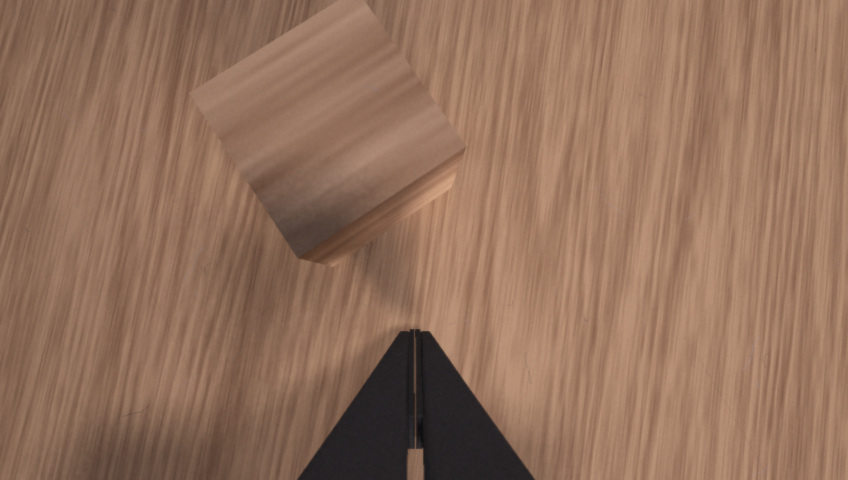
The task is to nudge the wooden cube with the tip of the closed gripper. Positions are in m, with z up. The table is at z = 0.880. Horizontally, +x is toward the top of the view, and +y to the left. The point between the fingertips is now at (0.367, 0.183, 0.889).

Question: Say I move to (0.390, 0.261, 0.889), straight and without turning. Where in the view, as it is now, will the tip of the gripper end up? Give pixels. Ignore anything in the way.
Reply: (153, 266)

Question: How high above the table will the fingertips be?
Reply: 0.009 m

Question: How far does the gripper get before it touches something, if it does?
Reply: All the way
